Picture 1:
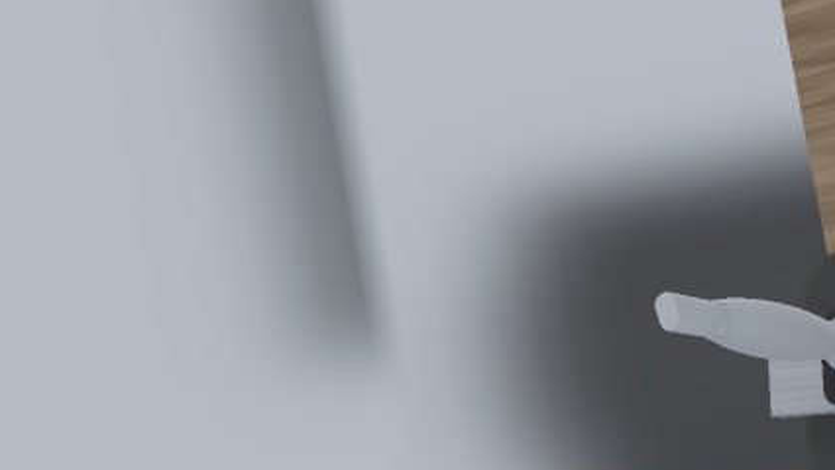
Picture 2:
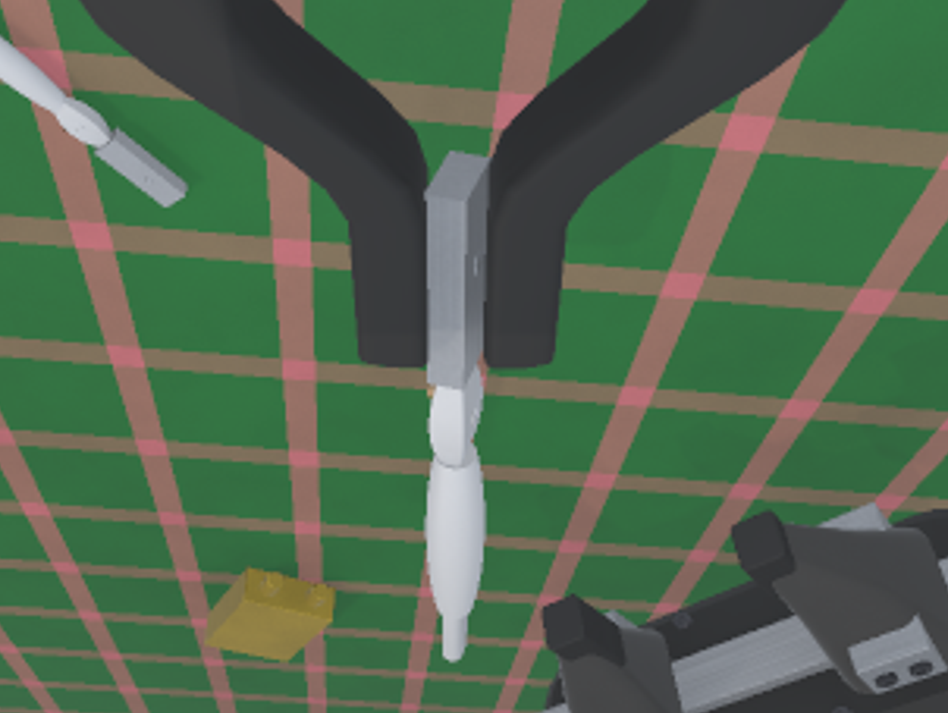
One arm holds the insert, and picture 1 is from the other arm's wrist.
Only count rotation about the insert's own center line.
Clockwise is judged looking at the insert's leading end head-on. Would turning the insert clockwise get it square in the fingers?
Yes

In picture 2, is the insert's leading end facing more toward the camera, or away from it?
Away

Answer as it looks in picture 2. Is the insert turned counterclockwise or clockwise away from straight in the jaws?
Clockwise

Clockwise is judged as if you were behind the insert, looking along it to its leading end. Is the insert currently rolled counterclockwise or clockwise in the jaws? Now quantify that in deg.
Clockwise, 17.5°
